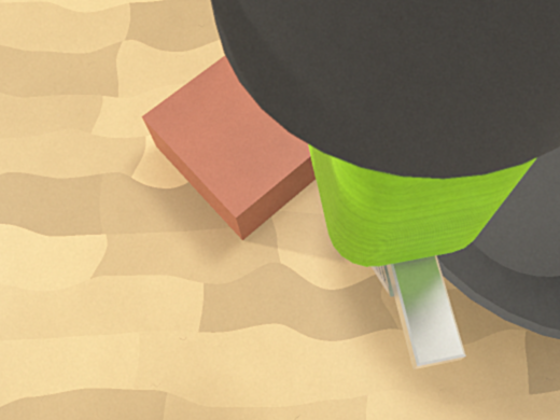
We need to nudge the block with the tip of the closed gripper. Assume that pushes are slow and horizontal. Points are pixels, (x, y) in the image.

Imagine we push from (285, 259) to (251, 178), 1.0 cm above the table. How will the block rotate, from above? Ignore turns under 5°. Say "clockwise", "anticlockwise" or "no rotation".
no rotation
